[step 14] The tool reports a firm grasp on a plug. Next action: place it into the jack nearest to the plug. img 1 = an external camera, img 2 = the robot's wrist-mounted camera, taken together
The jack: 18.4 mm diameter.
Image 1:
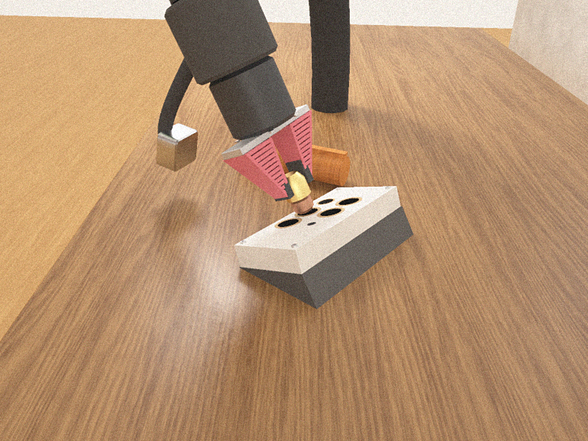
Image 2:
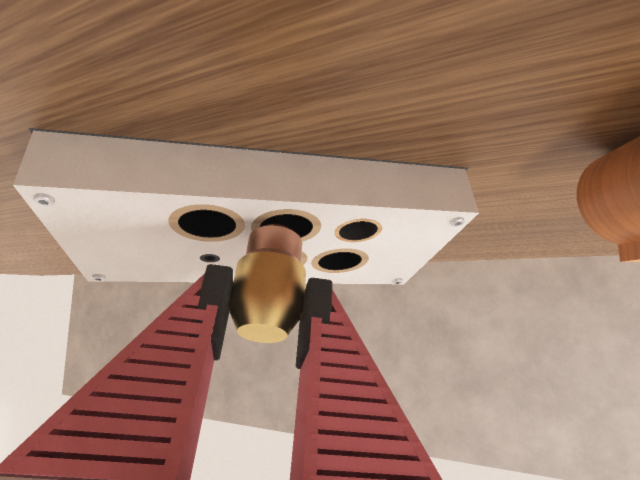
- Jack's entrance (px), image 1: (307, 211)
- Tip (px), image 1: (305, 210)
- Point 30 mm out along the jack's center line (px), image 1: (299, 179)
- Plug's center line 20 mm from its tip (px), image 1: (296, 190)
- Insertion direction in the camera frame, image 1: [0.24, 0.93, 0.27]
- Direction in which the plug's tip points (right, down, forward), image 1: [0.41, 0.87, 0.29]
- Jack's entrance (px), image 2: (286, 227)
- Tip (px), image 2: (276, 235)
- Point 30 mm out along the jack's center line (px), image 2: (289, 312)
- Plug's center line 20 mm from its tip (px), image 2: (269, 287)
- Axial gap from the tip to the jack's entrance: 2.5 mm
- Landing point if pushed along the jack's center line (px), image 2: (276, 228)
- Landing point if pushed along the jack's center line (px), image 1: (306, 213)
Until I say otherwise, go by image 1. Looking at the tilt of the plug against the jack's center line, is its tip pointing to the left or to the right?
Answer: Right
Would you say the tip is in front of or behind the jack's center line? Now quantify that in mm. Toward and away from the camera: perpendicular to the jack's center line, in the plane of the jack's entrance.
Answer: 3.1 mm in front
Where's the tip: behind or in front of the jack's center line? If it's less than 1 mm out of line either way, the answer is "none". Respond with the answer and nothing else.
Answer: In front
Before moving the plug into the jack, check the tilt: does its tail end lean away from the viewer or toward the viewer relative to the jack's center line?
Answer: Toward
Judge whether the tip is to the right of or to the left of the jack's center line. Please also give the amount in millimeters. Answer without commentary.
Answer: 1.5 mm left
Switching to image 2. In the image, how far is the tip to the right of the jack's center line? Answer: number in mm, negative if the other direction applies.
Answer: -3.4
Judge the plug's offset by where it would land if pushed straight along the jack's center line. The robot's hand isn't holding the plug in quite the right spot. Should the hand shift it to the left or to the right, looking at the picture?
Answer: It should shift it to the right.
